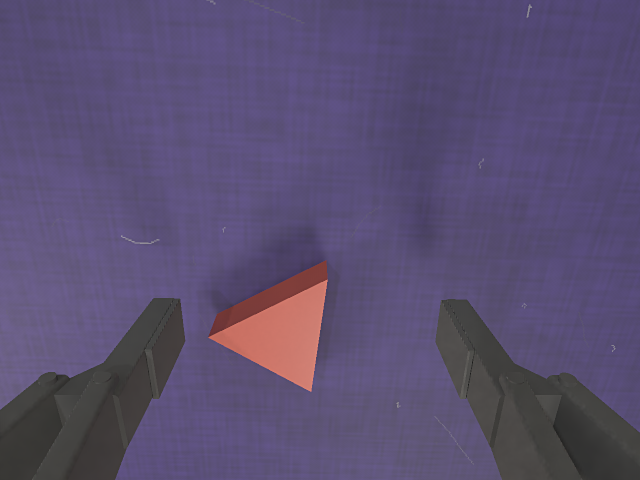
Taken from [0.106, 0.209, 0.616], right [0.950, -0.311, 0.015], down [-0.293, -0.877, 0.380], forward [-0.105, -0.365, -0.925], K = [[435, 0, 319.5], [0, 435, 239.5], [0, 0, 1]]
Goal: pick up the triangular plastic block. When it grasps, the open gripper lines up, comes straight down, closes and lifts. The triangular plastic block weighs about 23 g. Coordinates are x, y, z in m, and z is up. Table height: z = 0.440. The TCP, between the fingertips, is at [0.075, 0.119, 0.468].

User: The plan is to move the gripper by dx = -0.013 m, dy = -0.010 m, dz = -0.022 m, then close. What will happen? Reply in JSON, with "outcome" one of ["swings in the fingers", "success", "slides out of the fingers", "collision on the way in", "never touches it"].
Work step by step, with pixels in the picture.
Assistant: Open fingertips: [178, 320] and [401, 320]
Their height above the table: 0.007 m
Way in: clear.
The fingers overlap it by 0.012 m from their tips.
Width at the pads: 0.048 m
Once gripped, the pads press on it head-on.
Weight: about 23 g
Center of mass: [283, 326], 0.007 m horizontally from the middle of where it's gripped
The pads can hold that.
Answer: {"outcome": "success"}
